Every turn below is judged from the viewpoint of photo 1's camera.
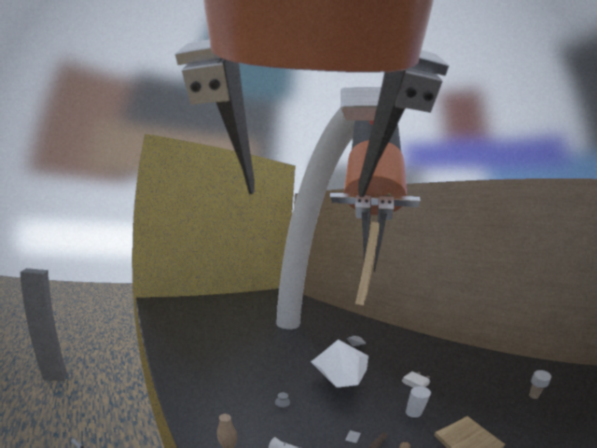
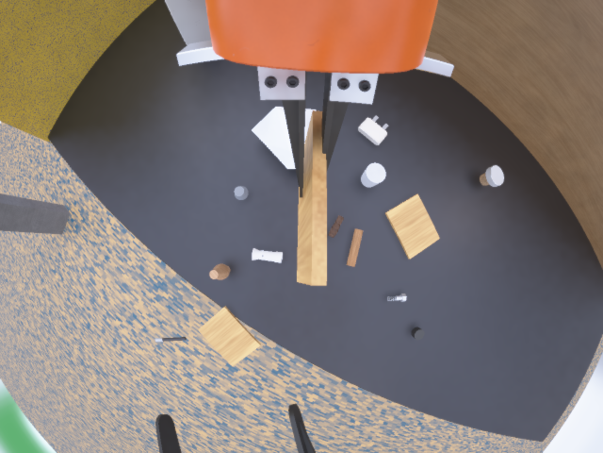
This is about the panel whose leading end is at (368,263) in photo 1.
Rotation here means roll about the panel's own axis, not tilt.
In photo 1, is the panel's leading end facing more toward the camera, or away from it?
Toward

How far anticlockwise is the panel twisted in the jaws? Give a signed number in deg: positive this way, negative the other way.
-6

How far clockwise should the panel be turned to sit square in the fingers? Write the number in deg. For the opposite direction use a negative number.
-6
